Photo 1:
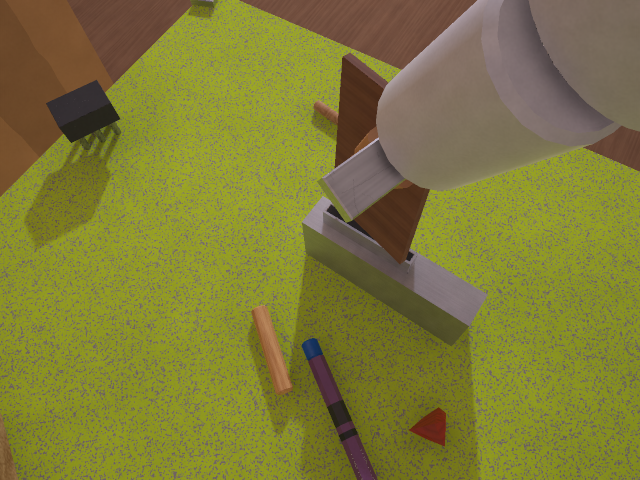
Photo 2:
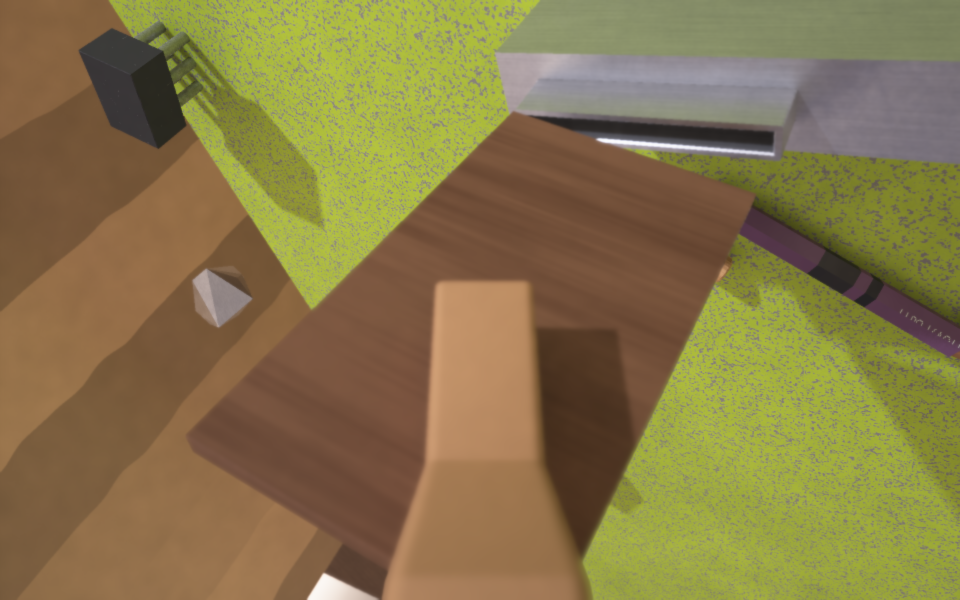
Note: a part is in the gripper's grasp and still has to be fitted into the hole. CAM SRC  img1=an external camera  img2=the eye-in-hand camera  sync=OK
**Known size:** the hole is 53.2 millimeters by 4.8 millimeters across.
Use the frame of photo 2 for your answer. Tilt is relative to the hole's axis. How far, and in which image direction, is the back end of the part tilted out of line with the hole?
4.0° to the left

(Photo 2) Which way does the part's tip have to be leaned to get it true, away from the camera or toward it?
Toward

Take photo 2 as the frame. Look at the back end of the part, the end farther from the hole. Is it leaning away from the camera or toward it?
Toward it

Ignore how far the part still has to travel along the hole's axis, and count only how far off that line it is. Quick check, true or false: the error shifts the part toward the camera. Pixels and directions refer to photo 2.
False

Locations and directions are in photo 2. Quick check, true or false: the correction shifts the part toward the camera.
True

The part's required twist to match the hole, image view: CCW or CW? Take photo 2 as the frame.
CCW

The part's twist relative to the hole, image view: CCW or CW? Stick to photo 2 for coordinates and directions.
CW
